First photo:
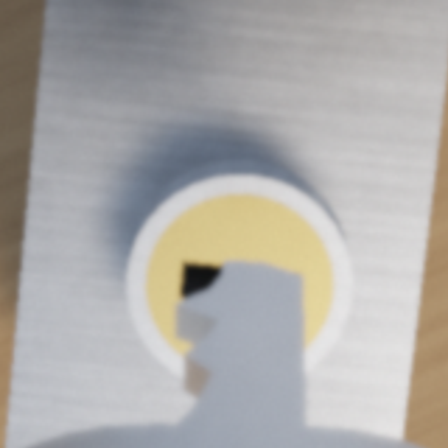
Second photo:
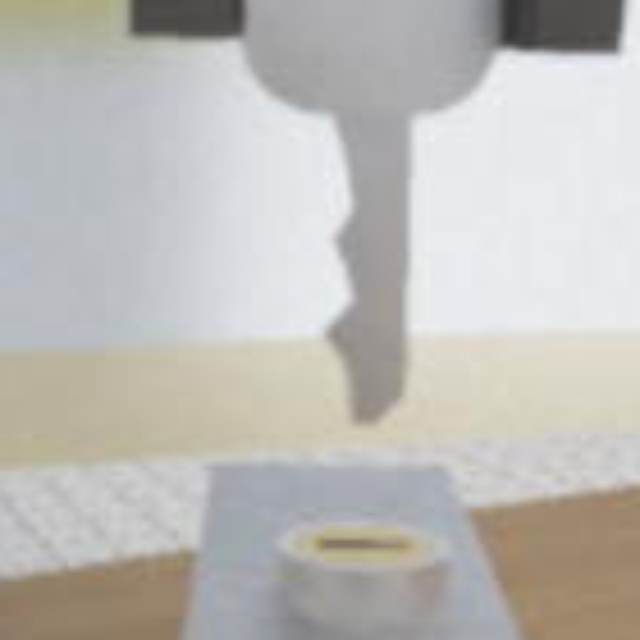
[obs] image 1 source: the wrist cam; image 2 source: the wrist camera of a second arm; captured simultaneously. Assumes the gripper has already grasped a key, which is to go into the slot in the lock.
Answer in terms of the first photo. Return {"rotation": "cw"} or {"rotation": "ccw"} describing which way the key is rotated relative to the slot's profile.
{"rotation": "ccw"}
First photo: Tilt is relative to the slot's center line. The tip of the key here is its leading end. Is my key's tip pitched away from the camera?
No.
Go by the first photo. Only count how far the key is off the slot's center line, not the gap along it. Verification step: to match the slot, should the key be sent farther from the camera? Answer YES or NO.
YES
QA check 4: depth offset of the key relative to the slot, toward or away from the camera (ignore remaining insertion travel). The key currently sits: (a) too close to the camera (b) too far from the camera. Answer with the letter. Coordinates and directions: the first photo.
a
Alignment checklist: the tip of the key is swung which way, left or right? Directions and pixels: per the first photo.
right
